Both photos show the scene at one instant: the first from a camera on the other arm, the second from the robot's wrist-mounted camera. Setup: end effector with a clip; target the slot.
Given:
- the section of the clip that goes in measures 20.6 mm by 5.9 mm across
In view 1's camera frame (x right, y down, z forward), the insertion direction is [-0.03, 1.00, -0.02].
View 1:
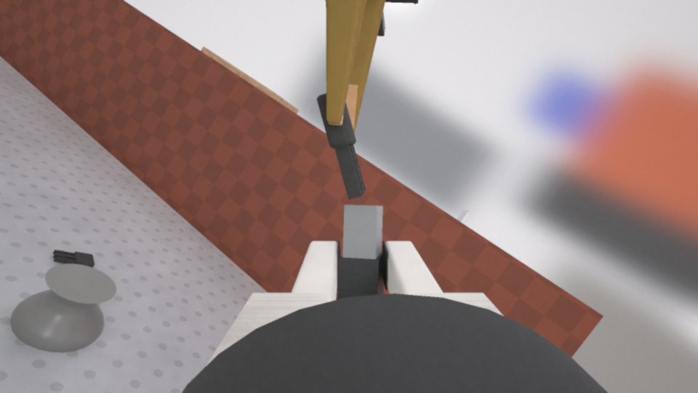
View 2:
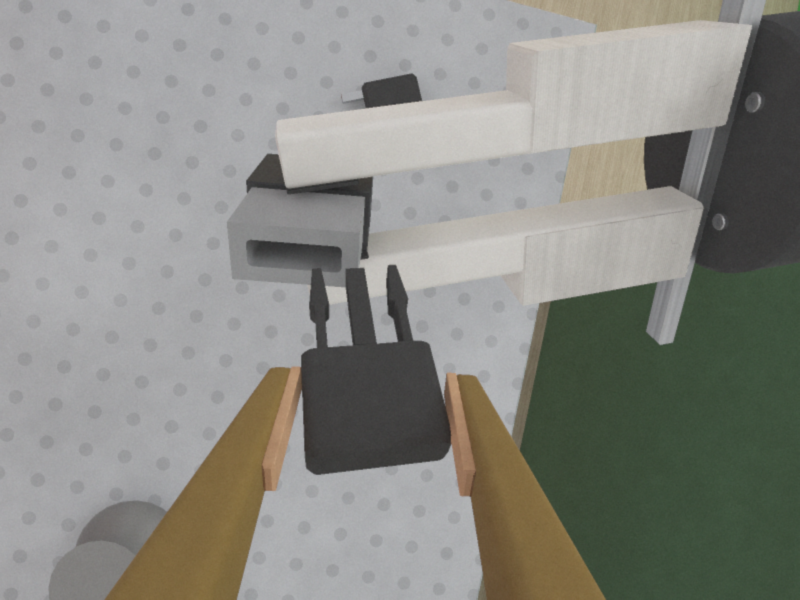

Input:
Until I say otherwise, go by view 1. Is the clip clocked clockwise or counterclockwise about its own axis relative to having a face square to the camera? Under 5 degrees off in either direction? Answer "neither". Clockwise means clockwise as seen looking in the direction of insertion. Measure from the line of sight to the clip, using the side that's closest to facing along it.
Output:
Clockwise
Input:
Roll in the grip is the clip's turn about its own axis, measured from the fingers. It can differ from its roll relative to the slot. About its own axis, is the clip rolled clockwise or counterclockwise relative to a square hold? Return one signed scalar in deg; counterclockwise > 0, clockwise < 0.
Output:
-1
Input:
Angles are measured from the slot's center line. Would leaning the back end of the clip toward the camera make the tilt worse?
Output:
Yes
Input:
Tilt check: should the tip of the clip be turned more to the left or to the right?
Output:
left
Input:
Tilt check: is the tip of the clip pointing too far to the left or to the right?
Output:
right
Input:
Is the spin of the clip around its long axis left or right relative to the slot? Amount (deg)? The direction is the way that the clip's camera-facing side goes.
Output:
2 degrees right
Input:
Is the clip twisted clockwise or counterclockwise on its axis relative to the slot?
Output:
Counterclockwise
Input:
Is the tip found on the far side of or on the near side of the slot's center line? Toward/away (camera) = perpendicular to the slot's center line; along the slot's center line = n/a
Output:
Near side
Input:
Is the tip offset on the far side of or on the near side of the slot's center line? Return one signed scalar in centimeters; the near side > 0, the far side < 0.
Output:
+1.36
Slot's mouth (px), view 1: (365, 205)
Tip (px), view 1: (357, 194)
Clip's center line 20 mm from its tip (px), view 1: (345, 150)
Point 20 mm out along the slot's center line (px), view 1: (366, 162)
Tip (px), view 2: (354, 276)
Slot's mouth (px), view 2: (294, 256)
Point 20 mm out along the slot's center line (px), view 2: (276, 303)
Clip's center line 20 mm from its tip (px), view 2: (364, 347)
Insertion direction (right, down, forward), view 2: [-0.01, -0.53, 0.85]
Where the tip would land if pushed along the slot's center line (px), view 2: (355, 266)
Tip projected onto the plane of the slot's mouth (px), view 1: (357, 205)
